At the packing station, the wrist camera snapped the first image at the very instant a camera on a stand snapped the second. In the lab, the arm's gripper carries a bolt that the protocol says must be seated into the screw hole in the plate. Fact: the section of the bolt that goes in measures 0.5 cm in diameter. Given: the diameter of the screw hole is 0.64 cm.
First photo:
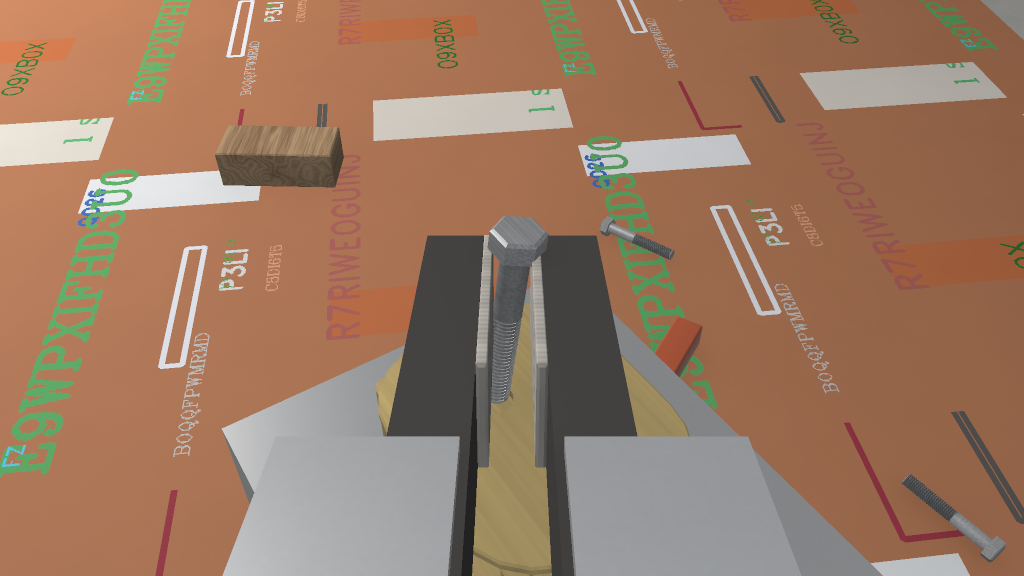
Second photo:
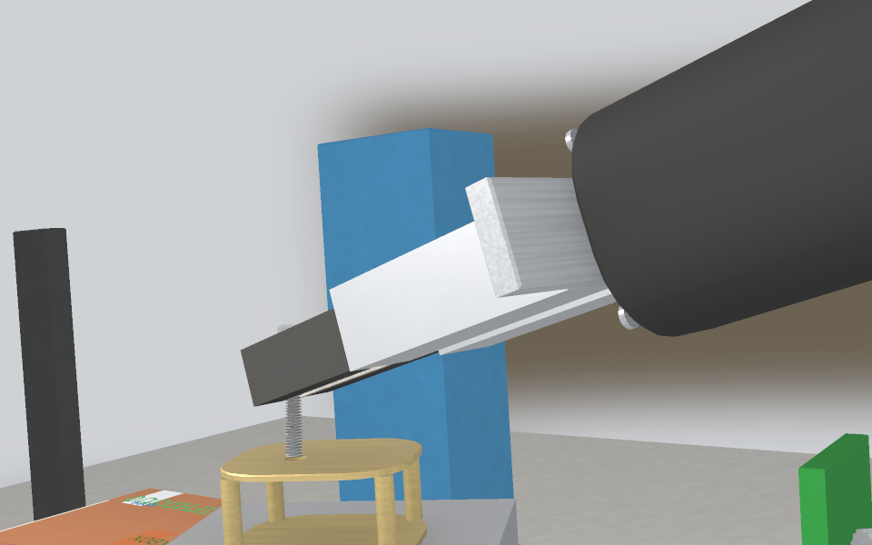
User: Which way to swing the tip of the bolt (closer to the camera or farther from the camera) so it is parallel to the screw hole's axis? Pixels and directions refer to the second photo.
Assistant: farther
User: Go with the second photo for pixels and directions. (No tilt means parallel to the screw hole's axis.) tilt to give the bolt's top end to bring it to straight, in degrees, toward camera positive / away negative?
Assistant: +6°
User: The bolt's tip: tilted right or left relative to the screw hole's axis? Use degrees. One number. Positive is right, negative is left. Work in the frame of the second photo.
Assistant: -3
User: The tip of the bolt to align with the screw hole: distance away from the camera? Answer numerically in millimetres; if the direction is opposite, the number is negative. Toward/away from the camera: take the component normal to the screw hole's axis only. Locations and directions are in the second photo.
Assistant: -0.6
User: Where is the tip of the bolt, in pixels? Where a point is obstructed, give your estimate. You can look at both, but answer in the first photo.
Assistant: (495, 393)
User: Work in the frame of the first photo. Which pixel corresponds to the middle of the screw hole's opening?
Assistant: (495, 398)
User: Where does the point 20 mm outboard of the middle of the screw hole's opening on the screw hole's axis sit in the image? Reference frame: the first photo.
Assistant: (493, 319)
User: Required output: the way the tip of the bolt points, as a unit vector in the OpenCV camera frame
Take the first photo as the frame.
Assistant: [-0.11, 0.75, 0.65]
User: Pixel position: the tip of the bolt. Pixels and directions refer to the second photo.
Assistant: (294, 456)
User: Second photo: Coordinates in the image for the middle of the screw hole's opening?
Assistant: (295, 458)
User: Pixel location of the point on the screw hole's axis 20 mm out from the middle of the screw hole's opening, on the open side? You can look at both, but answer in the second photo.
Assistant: (291, 386)
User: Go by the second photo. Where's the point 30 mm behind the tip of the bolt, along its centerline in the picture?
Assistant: (293, 347)
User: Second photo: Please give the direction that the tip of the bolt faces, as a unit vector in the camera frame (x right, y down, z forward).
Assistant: [0.02, 1.00, -0.09]
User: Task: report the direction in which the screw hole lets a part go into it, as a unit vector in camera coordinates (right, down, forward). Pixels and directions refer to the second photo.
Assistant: [0.06, 1.00, 0.03]
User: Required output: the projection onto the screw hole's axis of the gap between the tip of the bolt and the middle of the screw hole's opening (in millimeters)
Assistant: 0.4 mm
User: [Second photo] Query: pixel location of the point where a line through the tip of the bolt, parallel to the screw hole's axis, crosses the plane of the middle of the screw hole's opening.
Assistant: (294, 458)
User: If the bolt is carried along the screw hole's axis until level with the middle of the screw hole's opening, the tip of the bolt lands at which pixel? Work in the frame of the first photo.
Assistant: (495, 395)
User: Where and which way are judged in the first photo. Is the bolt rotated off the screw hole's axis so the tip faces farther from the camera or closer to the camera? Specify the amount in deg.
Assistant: closer, 3 degrees
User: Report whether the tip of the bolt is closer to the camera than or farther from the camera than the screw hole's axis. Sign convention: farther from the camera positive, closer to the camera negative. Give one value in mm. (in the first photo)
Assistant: 0.7
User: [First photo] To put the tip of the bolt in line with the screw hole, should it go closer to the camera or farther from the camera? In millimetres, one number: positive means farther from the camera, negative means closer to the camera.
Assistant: -0.7
